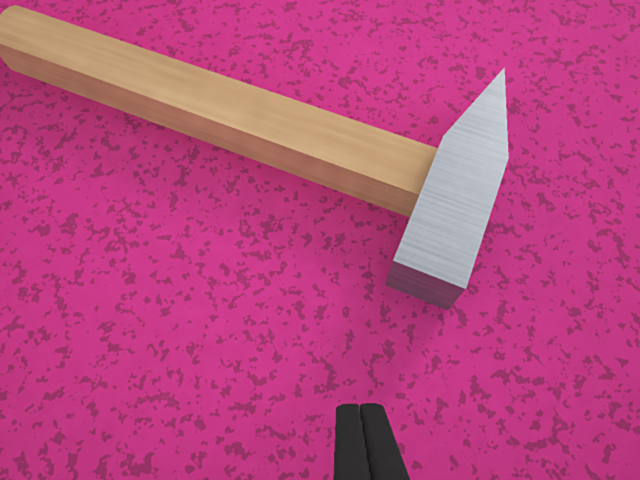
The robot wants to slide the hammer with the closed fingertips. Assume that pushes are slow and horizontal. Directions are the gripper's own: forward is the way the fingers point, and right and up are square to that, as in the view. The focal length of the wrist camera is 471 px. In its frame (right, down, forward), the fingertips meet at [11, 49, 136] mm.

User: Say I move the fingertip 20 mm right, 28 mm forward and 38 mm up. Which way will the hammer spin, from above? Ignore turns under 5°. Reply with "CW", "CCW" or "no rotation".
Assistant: no rotation

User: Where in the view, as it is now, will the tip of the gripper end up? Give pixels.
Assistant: [412, 257]

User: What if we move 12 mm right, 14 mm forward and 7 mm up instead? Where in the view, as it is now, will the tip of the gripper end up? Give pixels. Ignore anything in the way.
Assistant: [395, 362]
